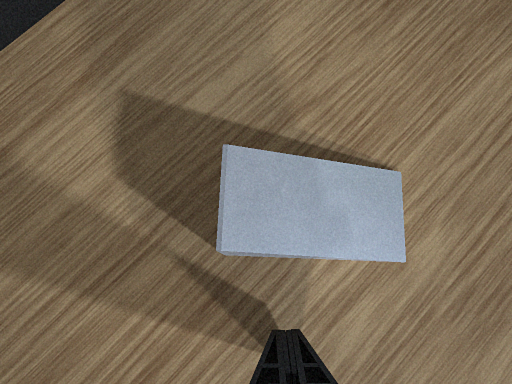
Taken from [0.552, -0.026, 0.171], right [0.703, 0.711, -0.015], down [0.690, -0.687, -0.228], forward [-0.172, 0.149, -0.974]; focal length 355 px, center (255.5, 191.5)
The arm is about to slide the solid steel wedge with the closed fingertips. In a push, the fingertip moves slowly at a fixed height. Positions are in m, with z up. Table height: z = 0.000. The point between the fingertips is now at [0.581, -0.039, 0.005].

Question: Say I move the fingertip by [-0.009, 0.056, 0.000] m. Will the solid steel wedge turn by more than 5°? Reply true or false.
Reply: true
